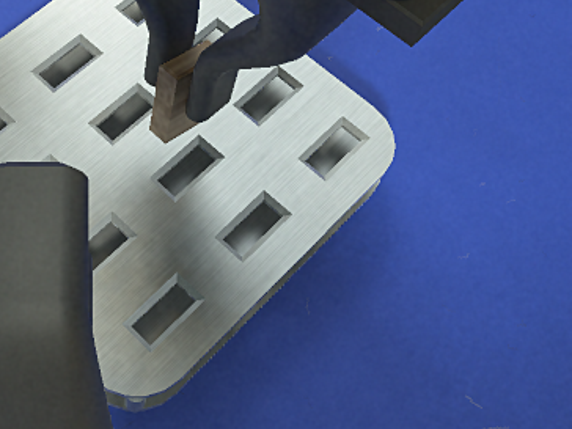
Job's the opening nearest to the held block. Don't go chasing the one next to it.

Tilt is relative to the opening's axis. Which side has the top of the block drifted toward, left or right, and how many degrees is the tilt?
Right, 2°

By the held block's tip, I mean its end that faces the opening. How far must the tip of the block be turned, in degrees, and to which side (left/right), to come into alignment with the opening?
2 degrees, right

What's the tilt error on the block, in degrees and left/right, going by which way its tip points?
2° left

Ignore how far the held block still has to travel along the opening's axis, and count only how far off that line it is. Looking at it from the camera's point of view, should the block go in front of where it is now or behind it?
front

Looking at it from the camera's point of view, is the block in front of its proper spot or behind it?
behind

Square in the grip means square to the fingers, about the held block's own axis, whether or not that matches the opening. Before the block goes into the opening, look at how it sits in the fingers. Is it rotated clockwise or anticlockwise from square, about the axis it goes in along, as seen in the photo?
It's rotated clockwise from square.

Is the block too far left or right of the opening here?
left

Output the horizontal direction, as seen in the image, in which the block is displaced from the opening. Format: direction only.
left

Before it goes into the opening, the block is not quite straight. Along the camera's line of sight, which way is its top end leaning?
Away from the camera

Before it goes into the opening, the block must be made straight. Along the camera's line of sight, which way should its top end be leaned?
Toward the camera

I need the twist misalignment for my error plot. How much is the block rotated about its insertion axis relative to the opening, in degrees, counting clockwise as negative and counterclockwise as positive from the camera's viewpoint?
-5°
